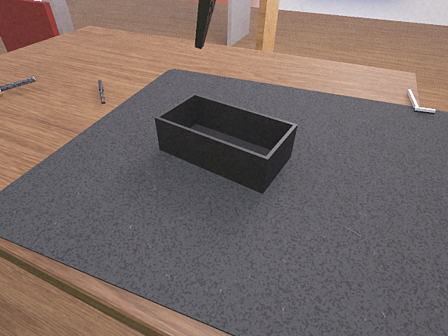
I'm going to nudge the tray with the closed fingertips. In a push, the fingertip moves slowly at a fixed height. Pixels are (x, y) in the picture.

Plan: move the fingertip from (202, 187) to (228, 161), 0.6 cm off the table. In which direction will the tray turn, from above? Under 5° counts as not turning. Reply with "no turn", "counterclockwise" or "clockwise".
counterclockwise
